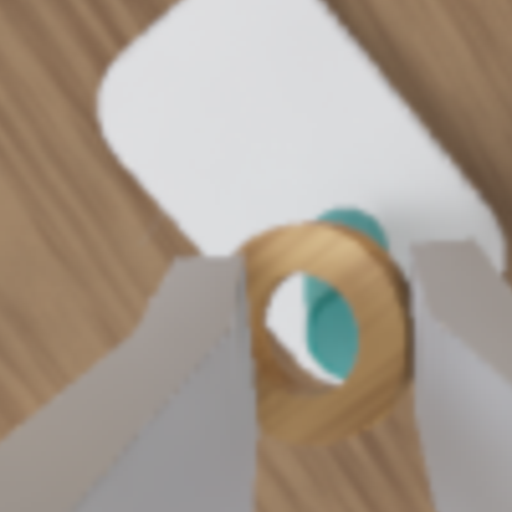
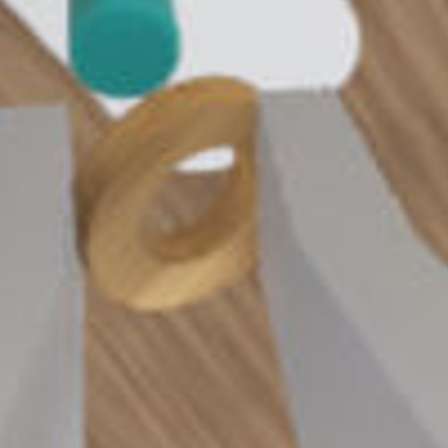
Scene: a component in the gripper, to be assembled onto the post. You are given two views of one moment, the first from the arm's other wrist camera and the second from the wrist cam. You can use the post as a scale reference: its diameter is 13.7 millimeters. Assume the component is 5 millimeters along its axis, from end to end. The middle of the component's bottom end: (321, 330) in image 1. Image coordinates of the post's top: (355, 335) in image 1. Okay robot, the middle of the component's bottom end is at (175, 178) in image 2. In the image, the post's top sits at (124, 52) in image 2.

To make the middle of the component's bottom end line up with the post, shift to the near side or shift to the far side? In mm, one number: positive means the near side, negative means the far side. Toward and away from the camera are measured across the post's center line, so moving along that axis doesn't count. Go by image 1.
-6.8

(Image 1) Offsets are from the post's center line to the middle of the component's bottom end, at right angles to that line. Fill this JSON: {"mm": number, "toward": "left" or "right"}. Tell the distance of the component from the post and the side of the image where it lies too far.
{"mm": 4.3, "toward": "left"}

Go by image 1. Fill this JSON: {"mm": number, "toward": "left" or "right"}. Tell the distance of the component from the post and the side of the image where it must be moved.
{"mm": 4.3, "toward": "right"}

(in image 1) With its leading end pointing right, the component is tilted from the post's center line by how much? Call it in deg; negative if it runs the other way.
+26

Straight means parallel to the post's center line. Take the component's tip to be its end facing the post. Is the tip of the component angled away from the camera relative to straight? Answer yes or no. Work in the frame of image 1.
yes

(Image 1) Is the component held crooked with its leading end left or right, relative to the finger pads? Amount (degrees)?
Can't tell exactly from this view: somewhere between 3° right and 31° right. A closer look or another angle would help.
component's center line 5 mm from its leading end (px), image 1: (302, 335)
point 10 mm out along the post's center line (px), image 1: (357, 359)
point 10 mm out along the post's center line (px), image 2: (128, 91)
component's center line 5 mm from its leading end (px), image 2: (199, 206)
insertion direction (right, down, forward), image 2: [-0.01, -0.39, 0.92]
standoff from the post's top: 18.0 mm
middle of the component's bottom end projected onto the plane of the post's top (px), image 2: (164, 101)
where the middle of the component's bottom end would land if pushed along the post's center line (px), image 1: (319, 288)
